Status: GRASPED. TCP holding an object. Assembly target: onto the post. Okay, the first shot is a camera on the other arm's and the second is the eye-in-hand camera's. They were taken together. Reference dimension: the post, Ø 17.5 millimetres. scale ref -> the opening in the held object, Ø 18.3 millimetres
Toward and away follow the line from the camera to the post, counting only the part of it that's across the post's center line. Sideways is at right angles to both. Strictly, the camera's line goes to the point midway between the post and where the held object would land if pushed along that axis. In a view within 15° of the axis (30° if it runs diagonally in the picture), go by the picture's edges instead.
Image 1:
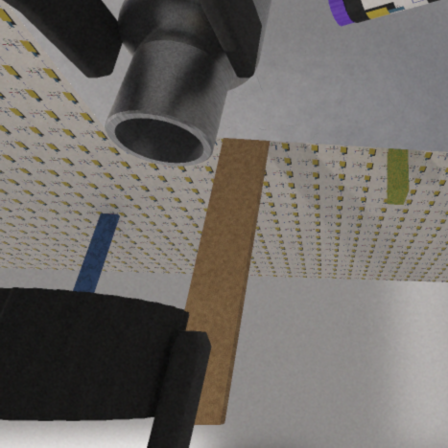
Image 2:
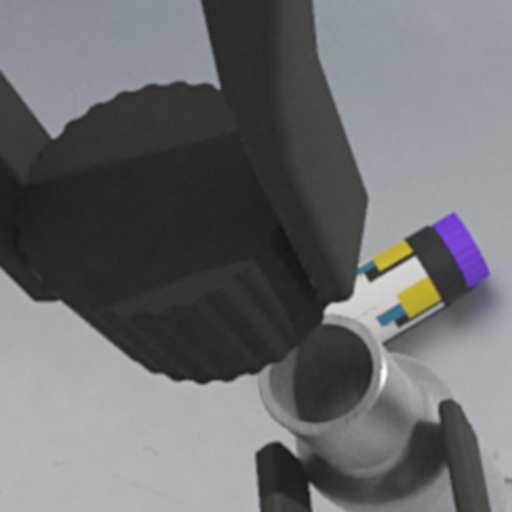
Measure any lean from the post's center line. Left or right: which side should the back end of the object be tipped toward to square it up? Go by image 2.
Left

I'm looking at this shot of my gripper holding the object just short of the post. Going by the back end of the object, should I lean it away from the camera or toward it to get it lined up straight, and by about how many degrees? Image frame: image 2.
Toward the camera, 2°

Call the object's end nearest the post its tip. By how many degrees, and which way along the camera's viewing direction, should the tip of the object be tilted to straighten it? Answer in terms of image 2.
2° away from the camera

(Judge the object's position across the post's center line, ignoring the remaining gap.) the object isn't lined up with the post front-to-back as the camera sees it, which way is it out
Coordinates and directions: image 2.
forward, toward the camera

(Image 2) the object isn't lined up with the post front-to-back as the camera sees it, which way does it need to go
back, away from the camera

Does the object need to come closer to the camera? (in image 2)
No.
